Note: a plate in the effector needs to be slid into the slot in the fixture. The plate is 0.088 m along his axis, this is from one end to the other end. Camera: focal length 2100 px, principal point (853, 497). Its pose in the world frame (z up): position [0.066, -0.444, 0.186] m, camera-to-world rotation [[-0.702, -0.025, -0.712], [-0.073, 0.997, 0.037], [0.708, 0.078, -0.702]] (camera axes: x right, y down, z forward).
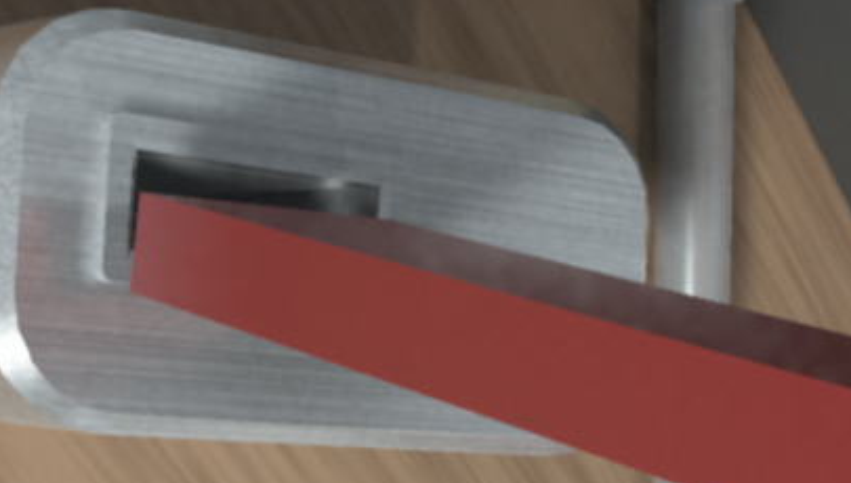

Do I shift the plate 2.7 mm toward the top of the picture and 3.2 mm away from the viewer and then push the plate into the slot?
Not yet. Swing the plate's rear end 8.5 degrees toward the top of the picture, pivoting on its leading end. Then make that move, and slide it straight in.

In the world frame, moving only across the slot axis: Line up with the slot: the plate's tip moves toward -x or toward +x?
-x

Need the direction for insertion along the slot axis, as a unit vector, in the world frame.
[0.00, 0.00, -1.00]

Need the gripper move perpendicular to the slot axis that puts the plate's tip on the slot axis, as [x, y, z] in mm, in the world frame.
[-2.8, -3.1, 0.0]
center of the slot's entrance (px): (265, 216)
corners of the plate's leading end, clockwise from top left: (138, 191), (388, 219), (376, 309), (128, 291)
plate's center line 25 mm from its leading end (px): (454, 309)
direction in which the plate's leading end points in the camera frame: [-0.69, -0.23, 0.69]
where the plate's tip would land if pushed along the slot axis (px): (229, 253)
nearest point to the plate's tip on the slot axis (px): (300, 215)
